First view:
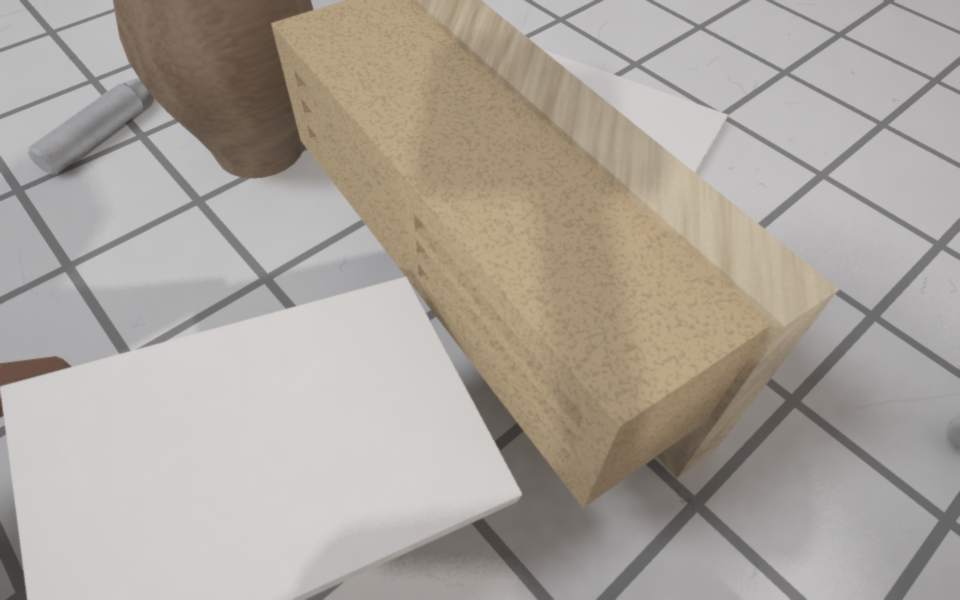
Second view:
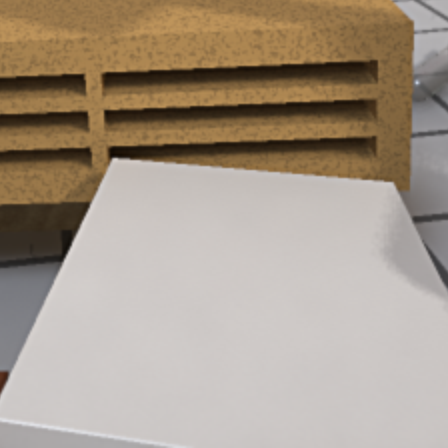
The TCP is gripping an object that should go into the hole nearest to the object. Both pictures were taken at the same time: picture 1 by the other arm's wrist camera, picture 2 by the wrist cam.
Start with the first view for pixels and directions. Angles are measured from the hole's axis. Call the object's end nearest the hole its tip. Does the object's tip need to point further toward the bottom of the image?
No
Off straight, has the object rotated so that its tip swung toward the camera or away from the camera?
Away from the camera
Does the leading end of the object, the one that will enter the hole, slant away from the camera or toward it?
away
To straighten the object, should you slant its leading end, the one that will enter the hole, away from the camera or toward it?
toward
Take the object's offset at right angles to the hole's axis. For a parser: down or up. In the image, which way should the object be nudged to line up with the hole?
up
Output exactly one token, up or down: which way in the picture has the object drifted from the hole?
down
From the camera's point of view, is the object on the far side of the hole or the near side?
The far side
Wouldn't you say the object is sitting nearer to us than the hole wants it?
No
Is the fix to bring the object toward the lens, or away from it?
Toward the lens, 2 mm.
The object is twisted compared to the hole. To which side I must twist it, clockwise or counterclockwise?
Counterclockwise
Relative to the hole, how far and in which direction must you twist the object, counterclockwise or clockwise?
Twist it 4° counterclockwise.
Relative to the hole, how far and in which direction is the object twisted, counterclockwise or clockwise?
It's twisted 4° clockwise.
